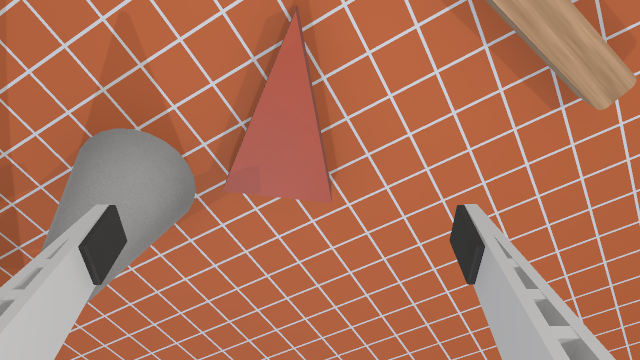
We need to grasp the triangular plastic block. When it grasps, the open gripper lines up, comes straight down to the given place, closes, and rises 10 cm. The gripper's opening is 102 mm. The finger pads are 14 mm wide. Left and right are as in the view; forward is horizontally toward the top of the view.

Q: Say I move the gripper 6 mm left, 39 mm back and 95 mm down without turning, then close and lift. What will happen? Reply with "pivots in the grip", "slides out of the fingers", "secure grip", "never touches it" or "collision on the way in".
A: secure grip

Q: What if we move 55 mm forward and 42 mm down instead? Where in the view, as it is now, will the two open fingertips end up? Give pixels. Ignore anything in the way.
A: (131, 8) and (446, 8)

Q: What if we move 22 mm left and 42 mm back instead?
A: (91, 313) and (372, 313)

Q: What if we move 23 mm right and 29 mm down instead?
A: (215, 174) and (493, 173)

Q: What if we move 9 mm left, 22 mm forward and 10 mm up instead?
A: (50, 180) and (441, 180)

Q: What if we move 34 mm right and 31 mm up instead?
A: (210, 301) and (626, 300)

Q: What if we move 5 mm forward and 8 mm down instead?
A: (128, 194) and (448, 194)

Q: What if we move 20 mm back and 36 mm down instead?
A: (171, 207) and (419, 207)
